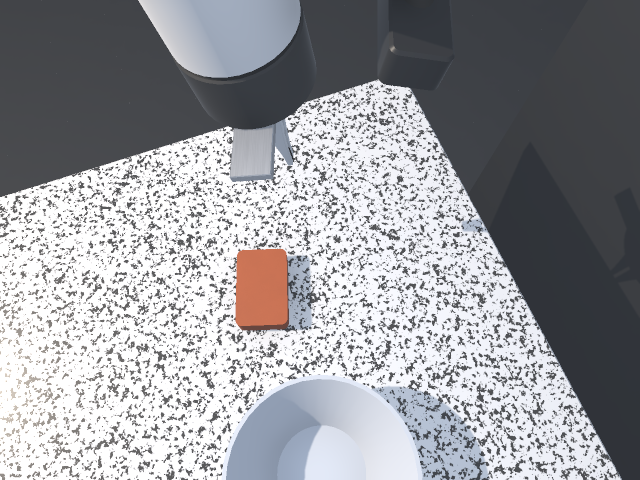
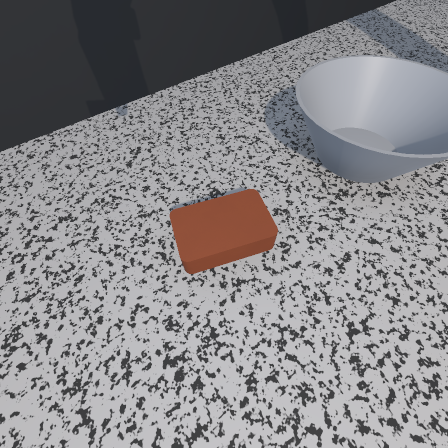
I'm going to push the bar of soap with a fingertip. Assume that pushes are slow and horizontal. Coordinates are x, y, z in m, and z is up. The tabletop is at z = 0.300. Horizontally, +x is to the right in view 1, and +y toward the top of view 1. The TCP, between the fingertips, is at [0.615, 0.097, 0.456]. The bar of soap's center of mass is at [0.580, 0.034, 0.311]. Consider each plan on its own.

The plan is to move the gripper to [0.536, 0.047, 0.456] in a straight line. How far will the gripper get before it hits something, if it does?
All the way

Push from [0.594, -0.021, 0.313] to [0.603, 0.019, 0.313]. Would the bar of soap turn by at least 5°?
Yes.

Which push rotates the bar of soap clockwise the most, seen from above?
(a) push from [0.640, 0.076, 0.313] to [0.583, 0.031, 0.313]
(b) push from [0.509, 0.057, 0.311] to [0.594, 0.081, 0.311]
(b)

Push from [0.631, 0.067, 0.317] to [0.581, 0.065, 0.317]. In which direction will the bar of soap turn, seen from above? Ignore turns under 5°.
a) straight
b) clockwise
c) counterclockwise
c

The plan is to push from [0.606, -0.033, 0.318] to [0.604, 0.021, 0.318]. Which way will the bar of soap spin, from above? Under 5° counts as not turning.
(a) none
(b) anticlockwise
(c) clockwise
b

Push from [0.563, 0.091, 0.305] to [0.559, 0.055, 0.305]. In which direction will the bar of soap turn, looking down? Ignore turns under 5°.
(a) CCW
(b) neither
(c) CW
a

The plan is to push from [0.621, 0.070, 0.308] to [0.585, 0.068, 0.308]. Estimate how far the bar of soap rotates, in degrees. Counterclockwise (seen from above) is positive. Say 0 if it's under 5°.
22
